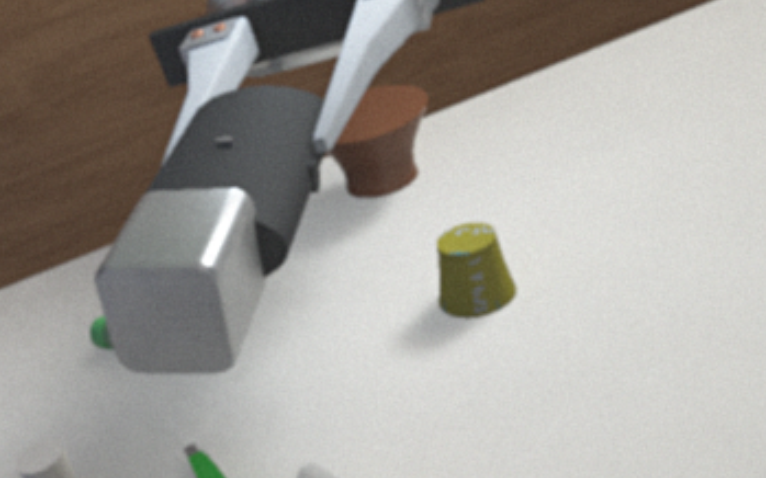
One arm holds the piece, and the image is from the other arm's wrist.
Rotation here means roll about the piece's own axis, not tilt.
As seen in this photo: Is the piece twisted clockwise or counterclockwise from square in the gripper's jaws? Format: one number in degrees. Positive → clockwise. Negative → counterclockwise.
+11

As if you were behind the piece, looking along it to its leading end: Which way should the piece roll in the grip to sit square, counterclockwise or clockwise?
Clockwise

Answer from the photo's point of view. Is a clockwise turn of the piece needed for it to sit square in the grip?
No
